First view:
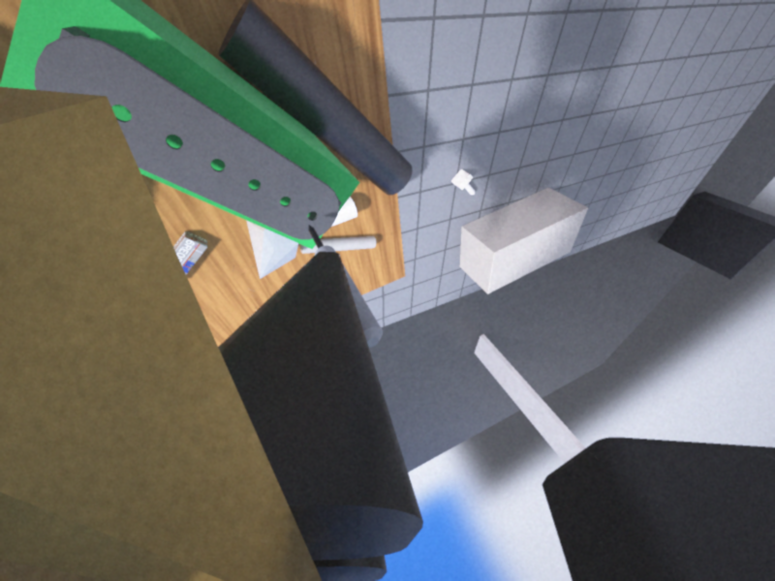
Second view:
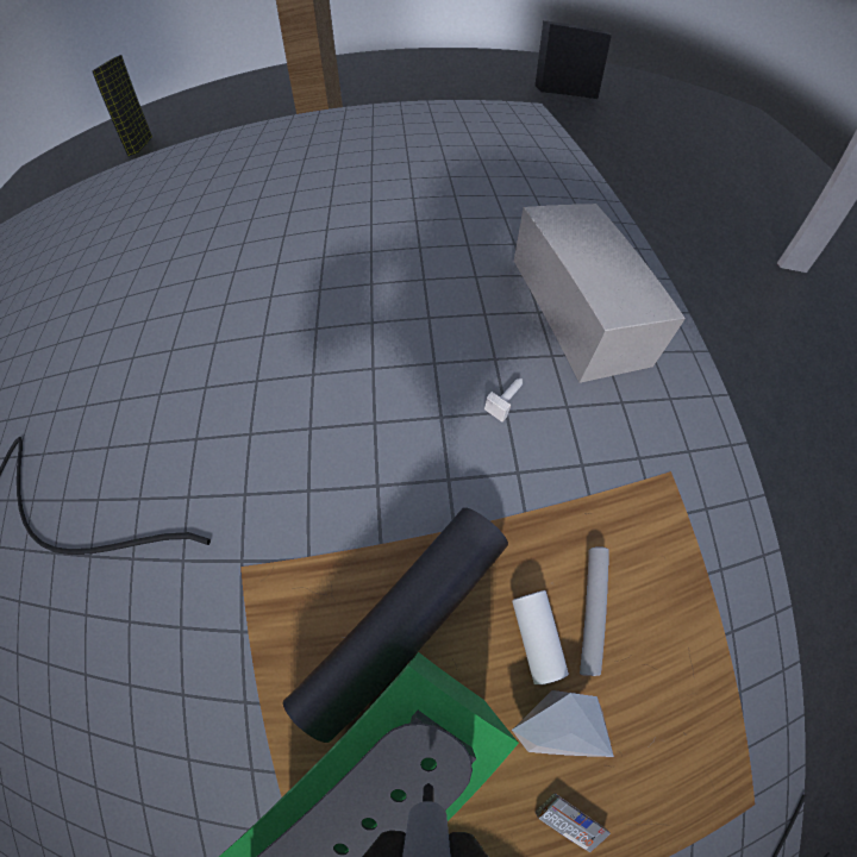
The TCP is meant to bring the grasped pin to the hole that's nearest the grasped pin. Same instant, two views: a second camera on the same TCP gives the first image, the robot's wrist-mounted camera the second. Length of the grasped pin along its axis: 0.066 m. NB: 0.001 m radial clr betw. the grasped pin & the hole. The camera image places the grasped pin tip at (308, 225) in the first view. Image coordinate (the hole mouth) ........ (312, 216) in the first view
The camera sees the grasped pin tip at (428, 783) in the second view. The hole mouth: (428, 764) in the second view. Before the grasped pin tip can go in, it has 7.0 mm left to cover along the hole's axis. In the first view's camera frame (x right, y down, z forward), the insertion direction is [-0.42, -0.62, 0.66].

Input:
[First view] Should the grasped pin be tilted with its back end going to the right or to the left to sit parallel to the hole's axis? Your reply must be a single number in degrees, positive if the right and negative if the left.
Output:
0.0
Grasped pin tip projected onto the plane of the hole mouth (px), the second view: (428, 775)

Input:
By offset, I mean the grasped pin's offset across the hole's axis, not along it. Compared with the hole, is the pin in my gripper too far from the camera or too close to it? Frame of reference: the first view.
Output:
It's too close to the camera.

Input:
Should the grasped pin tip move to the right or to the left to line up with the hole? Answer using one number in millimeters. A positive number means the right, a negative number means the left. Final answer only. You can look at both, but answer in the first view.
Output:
3

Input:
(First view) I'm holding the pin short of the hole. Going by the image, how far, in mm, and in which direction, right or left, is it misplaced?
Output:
3 mm, left
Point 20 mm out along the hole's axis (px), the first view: (326, 239)
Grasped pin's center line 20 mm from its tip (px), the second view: (427, 812)

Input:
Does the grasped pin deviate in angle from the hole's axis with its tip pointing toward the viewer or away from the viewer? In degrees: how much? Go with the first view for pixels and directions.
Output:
0.0°
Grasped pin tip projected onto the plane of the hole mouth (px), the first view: (304, 217)
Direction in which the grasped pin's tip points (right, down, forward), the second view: [0.01, 0.46, 0.89]
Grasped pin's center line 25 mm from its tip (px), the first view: (327, 258)
